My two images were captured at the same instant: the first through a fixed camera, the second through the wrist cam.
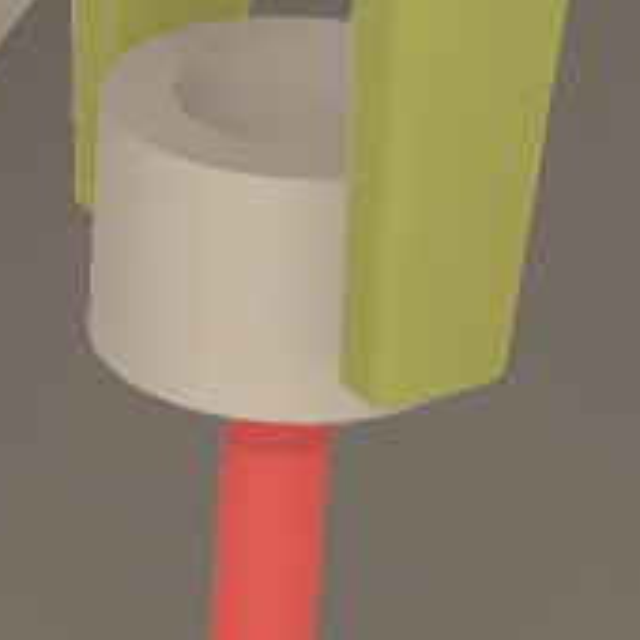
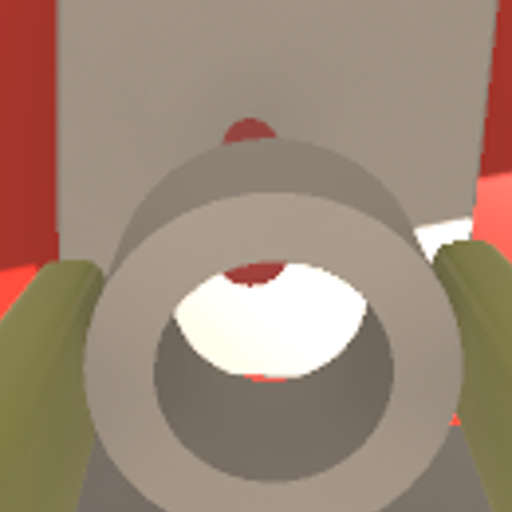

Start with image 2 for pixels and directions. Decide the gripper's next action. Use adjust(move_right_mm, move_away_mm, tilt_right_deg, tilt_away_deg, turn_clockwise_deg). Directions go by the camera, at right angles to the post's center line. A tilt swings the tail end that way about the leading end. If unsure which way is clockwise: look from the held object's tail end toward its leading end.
adjust(-1.9, -1.2, 0, 0, 0)
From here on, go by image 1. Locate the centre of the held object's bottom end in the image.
(284, 335)
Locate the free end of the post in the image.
(277, 412)
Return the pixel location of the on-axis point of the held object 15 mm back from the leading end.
(296, 164)
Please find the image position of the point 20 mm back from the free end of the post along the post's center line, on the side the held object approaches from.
(293, 187)
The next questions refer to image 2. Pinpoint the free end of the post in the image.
(250, 254)
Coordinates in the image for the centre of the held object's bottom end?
(269, 290)
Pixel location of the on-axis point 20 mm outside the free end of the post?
(251, 323)
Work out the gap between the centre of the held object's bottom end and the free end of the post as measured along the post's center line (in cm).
0.80
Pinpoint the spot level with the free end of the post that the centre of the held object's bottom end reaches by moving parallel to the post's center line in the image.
(268, 264)
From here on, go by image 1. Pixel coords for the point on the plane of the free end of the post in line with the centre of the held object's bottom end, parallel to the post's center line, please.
(277, 424)
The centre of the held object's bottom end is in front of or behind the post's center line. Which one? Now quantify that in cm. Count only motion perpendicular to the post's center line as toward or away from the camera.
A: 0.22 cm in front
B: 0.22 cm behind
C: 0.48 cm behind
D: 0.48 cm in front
A
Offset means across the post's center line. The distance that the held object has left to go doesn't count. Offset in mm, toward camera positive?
2.2 mm
